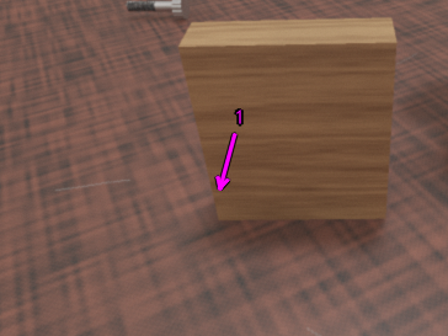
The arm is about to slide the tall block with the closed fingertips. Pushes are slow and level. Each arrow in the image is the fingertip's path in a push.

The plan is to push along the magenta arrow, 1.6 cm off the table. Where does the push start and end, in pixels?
From [234, 134] to [220, 188]

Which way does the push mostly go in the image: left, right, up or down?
down

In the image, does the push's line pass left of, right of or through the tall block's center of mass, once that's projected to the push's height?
Left of it

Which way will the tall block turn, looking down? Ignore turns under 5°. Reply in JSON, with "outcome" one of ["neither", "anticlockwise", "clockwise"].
{"outcome": "anticlockwise"}
